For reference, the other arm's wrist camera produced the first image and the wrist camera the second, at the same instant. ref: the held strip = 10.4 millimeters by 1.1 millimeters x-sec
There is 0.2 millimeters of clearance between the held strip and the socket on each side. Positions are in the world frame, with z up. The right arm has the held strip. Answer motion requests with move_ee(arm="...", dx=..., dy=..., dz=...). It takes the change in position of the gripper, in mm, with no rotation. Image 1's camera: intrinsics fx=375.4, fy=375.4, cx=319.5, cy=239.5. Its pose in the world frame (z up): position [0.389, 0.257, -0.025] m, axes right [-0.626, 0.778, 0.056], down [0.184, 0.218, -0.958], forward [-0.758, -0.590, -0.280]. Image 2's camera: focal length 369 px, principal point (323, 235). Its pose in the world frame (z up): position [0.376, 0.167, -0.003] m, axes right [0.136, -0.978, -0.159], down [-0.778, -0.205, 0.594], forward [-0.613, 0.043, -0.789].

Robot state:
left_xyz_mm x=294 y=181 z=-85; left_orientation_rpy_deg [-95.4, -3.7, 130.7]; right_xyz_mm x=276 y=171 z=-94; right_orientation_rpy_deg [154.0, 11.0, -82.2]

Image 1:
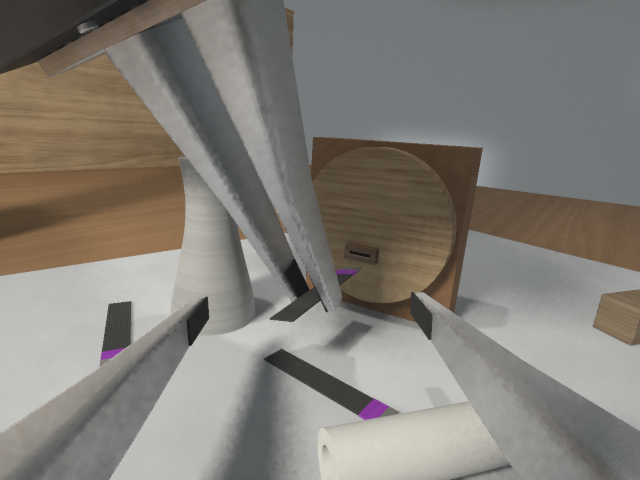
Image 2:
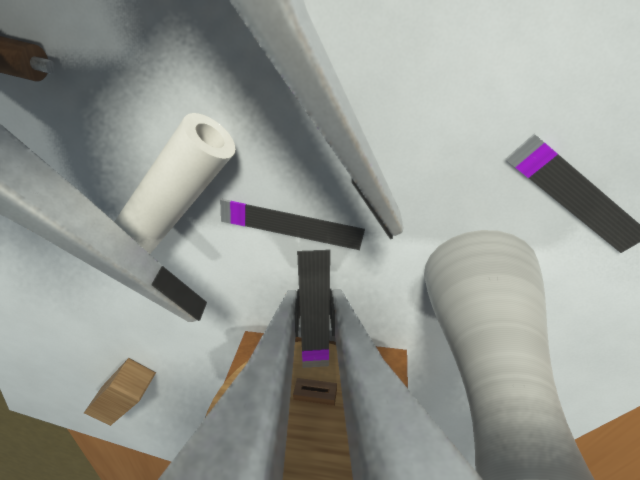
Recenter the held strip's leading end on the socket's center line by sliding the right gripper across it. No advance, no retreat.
move_ee(arm="right", dx=0, dy=0, dz=4)

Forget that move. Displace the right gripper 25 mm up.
move_ee(arm="right", dx=0, dy=0, dz=25)
